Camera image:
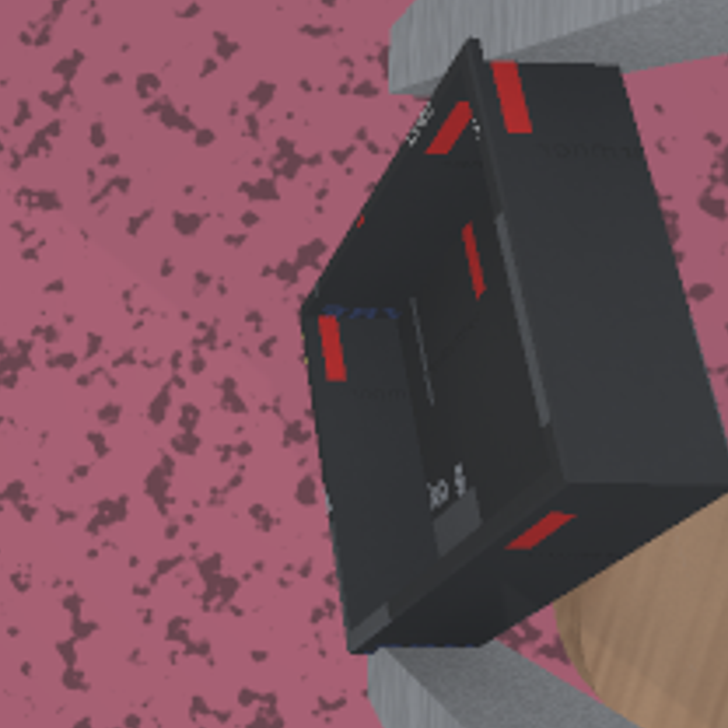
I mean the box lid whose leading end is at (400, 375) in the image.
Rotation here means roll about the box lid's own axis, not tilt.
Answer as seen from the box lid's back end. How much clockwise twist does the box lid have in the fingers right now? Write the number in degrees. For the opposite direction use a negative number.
30
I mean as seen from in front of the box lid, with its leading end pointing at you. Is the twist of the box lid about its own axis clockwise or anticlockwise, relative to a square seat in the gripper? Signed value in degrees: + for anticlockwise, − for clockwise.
30
